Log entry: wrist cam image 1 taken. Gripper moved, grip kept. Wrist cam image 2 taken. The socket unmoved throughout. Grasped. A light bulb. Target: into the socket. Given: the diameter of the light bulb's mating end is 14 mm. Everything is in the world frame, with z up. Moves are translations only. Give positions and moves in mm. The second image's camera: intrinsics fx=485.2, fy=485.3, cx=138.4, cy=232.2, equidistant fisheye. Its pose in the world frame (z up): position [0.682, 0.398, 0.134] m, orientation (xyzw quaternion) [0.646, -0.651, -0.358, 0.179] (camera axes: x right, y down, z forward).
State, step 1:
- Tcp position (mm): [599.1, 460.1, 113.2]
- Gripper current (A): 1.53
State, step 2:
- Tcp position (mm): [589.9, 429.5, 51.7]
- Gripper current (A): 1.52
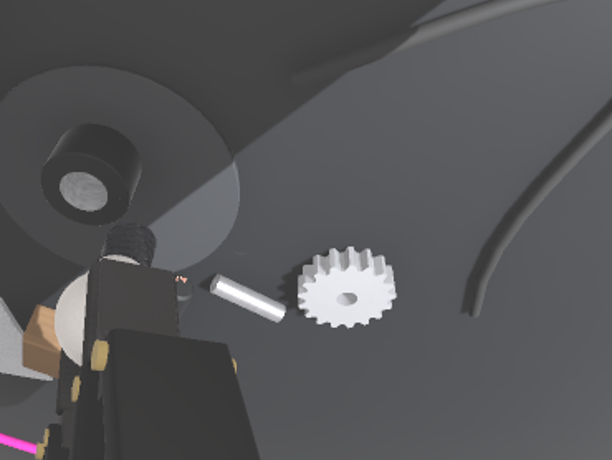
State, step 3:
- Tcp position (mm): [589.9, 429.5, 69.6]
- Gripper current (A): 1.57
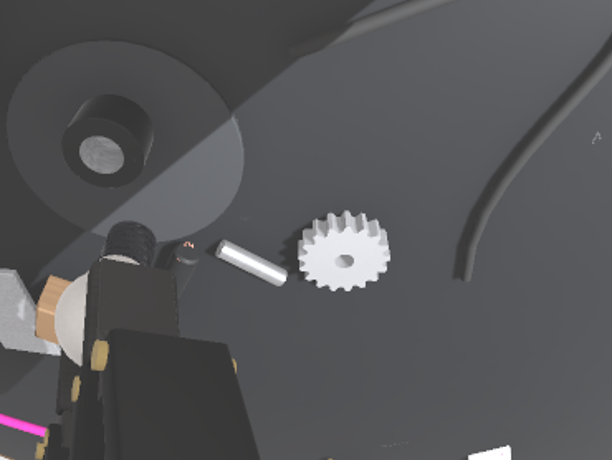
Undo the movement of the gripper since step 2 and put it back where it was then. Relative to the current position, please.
[0.0, 0.0, -17.9]
